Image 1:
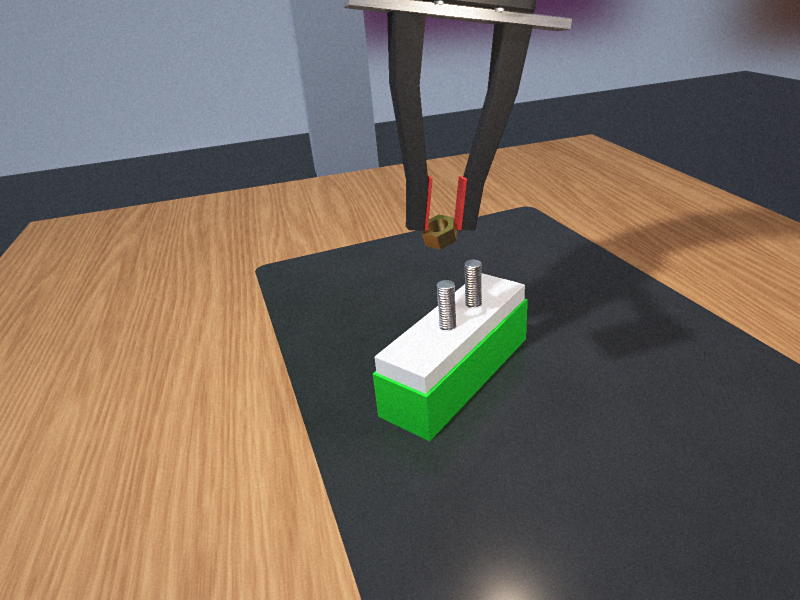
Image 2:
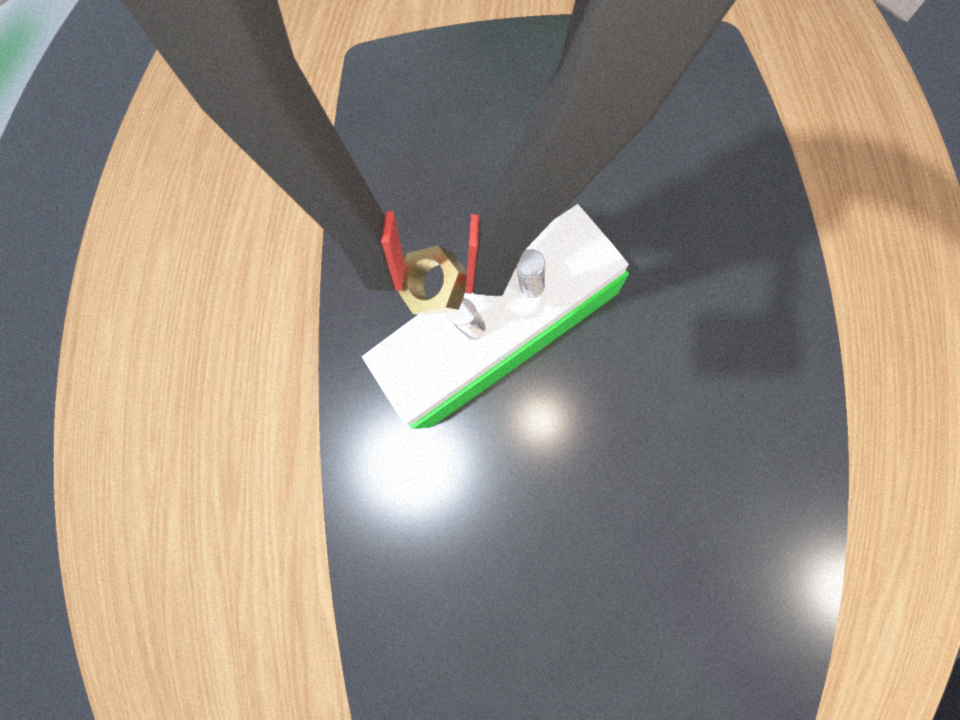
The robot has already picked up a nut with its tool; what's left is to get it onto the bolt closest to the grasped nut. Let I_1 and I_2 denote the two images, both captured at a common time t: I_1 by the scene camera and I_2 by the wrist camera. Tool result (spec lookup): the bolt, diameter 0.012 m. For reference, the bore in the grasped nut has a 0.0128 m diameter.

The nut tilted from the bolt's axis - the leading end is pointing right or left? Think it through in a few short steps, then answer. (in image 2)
Leading end at (440, 283)
10 mm back along its center line: (425, 279)
If it were straight, that would be at (433, 274)
The difference has a component of 8.0 px left
At about 3.21 px/mm, that's 8.0 / 3.21 = 2.5 mm
Its upper end leans asin(2.5 / 10) = 14° that way, so its leading end points right
Answer: Right

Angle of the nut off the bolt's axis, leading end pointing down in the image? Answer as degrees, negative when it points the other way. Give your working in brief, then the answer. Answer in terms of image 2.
Leading end at (440, 283)
10 mm back along its center line: (425, 279)
If it were straight, that would be at (433, 274)
The difference has a component of 4.6 px down in the image
At about 3.12 px/mm, that's 4.6 / 3.12 = 1.5 mm
Its upper end leans asin(1.5 / 10) = 9° that way, so its leading end points up in the image
Answer: -9

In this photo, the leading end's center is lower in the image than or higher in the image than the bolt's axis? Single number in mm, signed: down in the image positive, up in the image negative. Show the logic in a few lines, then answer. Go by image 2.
Leading end at (440, 283), bolt at (460, 311)
Gap along the axis ≈ 31.9 mm
Pushed straight on, it lands at (458, 307)
Its miss has a component of 3.5 px up in the image
Scale that way ≈ 2.48 px/mm
Offset = 3.5 / 2.48 = 1.4 mm
Answer: -1.4

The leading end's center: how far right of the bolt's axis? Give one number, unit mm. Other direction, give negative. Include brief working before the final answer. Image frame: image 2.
Leading end at (440, 283), bolt at (460, 311)
Gap along the axis ≈ 31.9 mm
Pushed straight on, it lands at (458, 307)
Its miss has a component of 2.3 px left
Scale that way ≈ 2.52 px/mm
Offset = 2.3 / 2.52 = 0.9 mm
Answer: -0.9
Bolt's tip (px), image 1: (445, 284)
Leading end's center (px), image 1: (441, 238)
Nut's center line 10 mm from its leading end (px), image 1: (437, 225)
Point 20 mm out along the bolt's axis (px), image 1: (444, 256)
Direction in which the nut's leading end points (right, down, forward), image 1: [0.27, 0.70, 0.66]
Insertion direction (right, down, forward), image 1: [0.08, 0.86, 0.51]
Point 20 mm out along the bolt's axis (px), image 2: (450, 297)
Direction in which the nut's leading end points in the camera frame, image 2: [0.38, -0.02, 0.93]
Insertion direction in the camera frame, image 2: [0.13, 0.13, 0.98]
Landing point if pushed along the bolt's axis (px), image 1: (443, 283)
